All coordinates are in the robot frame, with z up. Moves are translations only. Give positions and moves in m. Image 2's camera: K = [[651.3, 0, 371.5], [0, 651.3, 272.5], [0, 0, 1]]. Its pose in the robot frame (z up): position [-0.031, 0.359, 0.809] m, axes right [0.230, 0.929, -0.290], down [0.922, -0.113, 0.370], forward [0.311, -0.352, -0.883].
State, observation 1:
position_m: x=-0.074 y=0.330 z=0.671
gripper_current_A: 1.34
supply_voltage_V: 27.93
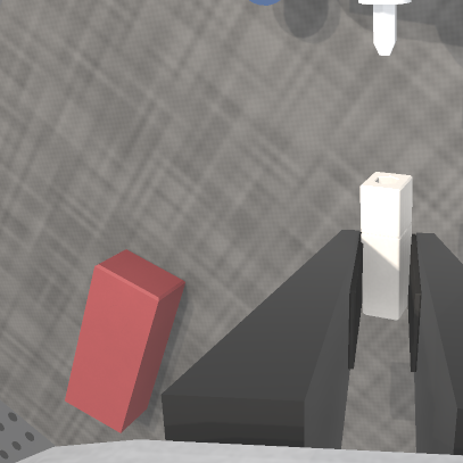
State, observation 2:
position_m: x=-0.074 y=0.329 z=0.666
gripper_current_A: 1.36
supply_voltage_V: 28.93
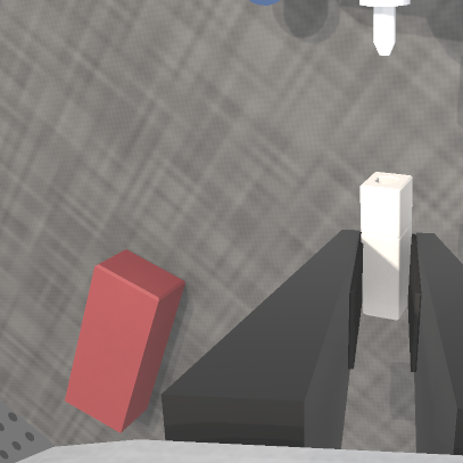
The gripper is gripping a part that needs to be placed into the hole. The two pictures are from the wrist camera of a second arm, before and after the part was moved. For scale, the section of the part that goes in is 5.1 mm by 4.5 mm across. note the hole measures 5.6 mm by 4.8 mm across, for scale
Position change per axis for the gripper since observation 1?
x=0.000 y=-0.001 z=-0.005
